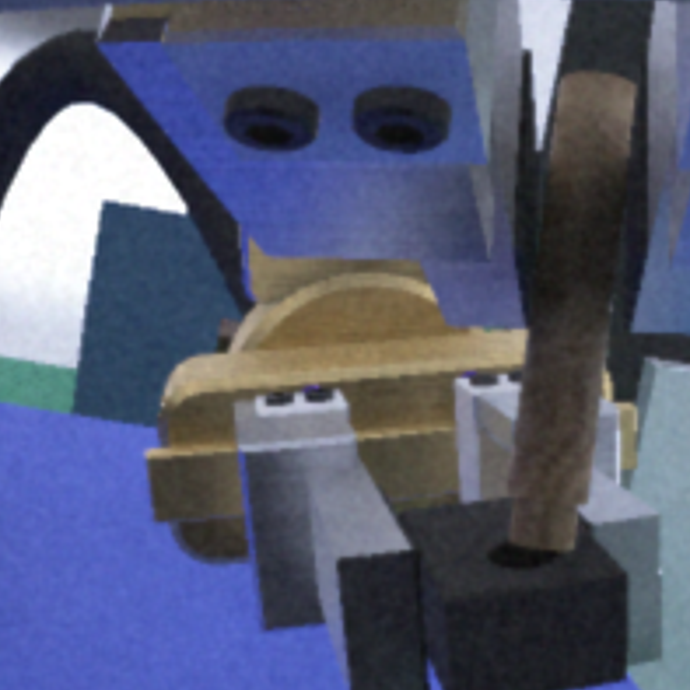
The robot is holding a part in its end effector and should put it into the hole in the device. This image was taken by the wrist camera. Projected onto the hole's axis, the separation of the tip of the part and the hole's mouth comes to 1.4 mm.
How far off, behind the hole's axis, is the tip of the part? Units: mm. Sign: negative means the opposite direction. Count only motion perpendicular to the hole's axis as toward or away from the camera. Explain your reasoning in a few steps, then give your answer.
Leading end at (541, 545), hole at (523, 553)
Gap along the axis ≈ 1.4 mm
Pushed straight in, it lands at (541, 556)
Its miss has a component of 3.1 px toward the viewer
Scale that way ≈ 3.27 px/mm
Offset = 3.1 / 3.27 = 0.9 mm
=> -0.9
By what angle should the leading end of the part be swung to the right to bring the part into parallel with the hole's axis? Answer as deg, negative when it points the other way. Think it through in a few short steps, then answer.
Leading end at (541, 545)
50 mm back along its center line: (589, 159)
If it were straight, that would be at (533, 142)
The difference has a component of 61.0 px to the right
At about 8.14 px/mm, that's 61.0 / 8.14 = 7.5 mm
Its back end leans asin(7.5 / 50) = 9° that way, so its leading end points to the left
=> 9
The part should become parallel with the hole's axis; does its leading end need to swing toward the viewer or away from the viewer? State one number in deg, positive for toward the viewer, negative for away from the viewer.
-18
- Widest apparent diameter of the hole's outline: 68 px
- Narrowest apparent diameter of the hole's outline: 28 px
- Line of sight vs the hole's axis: 65 deg
